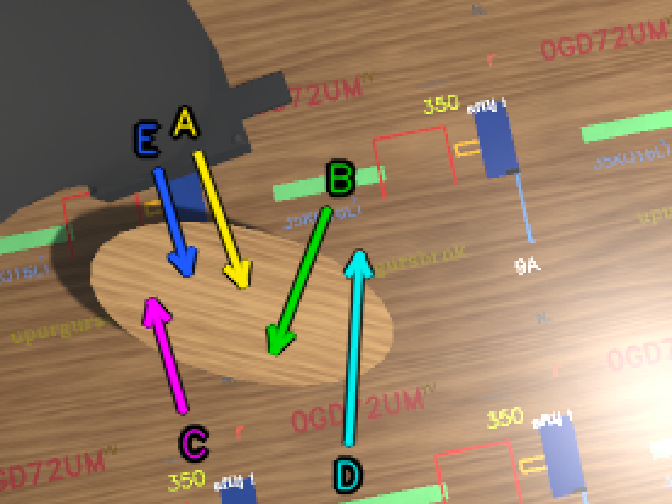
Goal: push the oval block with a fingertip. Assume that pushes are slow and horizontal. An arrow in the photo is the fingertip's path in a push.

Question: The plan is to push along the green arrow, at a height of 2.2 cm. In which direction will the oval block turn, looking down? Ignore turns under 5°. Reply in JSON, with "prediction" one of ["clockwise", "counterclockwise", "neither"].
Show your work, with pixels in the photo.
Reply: The push goes from (327, 210) to (274, 350).
In the photo, it goes mostly down.
The center of mass is at (246, 301).
The push's line passes right of the center of mass.
Pushing down, right of the center of mass, turns it clockwise.
Answer: {"prediction": "clockwise"}
